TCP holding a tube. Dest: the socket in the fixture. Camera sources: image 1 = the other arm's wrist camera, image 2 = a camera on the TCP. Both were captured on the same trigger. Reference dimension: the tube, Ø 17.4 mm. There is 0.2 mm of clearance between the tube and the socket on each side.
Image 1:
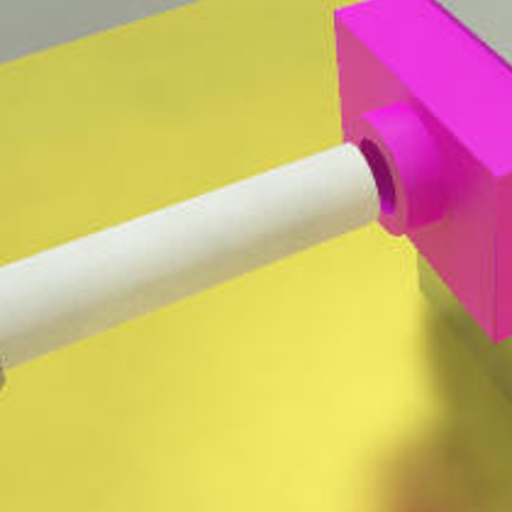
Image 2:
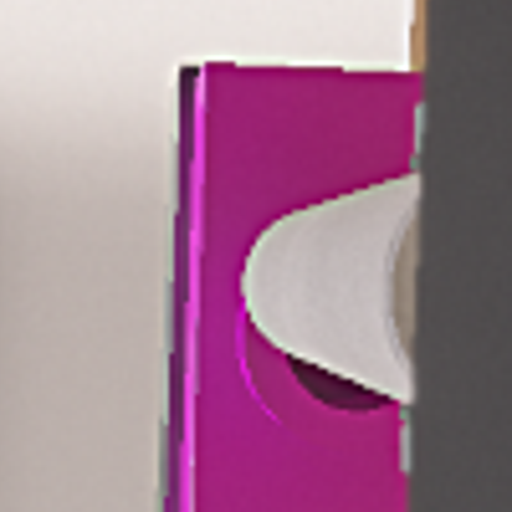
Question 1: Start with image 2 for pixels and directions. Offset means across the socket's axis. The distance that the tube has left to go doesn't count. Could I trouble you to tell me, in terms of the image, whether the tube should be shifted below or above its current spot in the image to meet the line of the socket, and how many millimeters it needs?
Below, 6.5 mm
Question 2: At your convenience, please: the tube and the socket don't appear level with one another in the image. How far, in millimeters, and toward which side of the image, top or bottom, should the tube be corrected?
Toward the bottom, 6.5 mm
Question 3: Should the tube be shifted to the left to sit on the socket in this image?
No
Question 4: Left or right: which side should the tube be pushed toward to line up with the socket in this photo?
right
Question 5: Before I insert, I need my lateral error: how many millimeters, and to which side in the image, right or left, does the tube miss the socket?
5.6 mm, left
